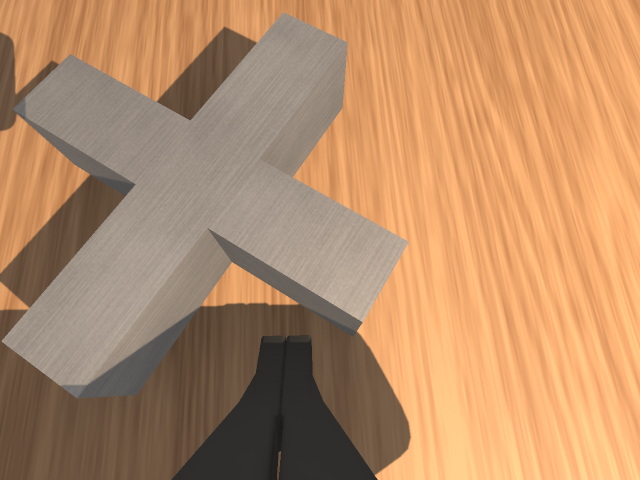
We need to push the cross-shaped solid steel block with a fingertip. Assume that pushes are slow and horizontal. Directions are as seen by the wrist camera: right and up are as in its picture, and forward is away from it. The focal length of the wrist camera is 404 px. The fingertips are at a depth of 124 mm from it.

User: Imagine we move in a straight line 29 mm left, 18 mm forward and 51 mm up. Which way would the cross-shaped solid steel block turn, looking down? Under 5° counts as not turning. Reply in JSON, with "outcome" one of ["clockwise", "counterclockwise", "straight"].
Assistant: {"outcome": "straight"}
